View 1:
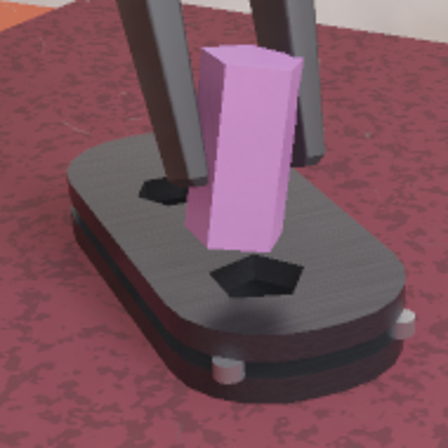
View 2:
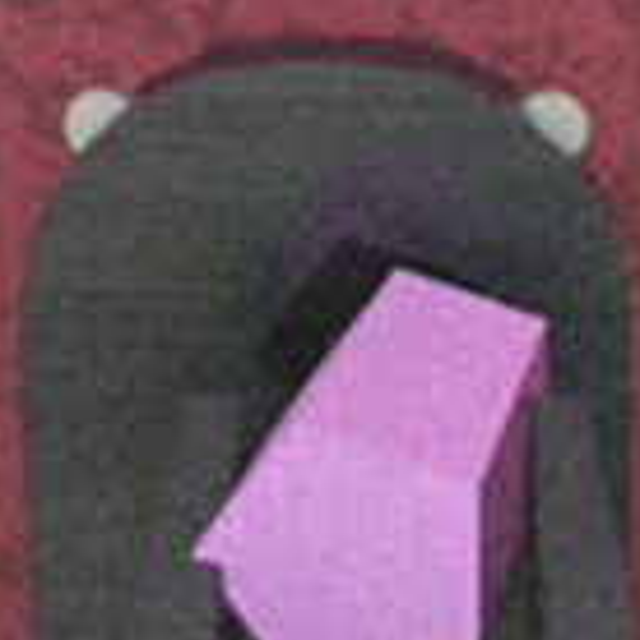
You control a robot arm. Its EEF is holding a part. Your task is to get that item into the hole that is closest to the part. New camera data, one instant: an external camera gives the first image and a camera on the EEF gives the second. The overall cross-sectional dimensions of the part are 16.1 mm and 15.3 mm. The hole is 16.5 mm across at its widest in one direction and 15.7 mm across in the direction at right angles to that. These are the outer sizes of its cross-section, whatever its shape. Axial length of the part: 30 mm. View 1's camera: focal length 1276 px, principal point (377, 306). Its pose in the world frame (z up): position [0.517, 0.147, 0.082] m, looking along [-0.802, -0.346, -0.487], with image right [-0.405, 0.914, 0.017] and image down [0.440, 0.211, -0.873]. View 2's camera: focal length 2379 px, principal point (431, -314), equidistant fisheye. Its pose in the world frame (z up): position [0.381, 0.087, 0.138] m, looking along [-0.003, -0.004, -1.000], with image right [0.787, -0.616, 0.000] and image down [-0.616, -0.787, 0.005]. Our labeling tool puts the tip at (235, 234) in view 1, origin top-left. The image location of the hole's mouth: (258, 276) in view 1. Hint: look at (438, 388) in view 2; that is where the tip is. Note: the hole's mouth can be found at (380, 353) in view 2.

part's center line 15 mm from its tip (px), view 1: (244, 147)
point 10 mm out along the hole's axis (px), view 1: (256, 223)
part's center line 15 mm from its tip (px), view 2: (397, 469)
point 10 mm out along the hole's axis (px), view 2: (377, 396)
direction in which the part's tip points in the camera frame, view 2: [0.16, -0.03, 0.99]
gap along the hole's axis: 8.8 mm
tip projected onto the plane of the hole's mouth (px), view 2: (438, 350)
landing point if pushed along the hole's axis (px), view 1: (237, 282)
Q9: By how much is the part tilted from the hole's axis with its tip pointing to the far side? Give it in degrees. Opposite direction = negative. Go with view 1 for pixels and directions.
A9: -5.1
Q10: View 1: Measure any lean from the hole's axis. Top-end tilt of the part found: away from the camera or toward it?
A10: The top end is tilted 5.1° away from the camera.
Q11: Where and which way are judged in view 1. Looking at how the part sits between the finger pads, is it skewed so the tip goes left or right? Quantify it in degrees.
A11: 9.3° left
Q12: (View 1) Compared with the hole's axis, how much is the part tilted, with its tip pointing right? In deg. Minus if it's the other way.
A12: -8.0
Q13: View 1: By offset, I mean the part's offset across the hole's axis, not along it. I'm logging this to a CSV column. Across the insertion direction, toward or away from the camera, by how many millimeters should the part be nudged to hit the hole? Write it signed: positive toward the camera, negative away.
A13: -1.6
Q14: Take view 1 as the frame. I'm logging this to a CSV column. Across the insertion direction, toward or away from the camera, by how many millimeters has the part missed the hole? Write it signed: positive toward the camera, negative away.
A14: 1.6
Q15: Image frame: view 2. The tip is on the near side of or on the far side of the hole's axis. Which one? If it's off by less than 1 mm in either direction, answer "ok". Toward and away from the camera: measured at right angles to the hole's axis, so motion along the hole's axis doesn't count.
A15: ok
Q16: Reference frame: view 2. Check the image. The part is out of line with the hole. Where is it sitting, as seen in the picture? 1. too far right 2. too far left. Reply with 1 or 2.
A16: 1
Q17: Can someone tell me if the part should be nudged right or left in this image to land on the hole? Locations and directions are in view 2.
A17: It should be nudged left.
